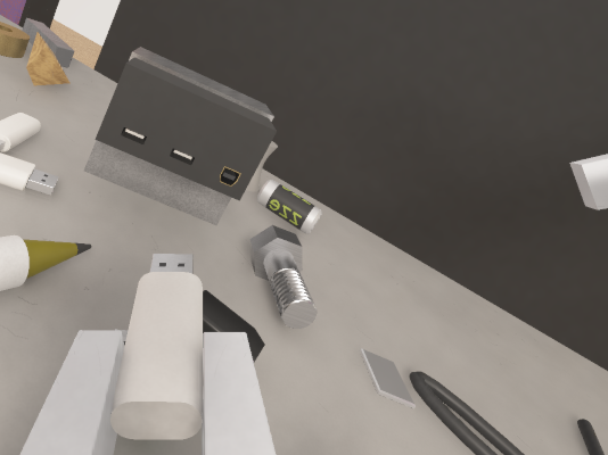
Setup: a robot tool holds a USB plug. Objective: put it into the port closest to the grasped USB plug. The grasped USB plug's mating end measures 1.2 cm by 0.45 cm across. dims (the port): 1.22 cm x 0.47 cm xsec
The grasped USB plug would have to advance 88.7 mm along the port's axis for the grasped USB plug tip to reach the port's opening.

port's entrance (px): (182, 156)
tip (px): (173, 259)
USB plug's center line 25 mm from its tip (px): (166, 320)
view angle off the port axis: 20°
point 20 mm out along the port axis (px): (180, 171)
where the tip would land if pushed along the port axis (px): (184, 157)
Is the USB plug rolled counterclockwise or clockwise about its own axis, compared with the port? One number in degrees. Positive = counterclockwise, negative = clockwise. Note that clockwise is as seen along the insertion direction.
23
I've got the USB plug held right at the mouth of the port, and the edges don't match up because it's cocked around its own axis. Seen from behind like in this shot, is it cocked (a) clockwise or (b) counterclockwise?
b
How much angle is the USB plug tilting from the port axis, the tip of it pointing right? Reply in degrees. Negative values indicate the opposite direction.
0
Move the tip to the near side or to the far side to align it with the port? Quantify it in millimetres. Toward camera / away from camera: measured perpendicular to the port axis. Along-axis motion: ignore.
0.4 mm to the near side
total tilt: 1°
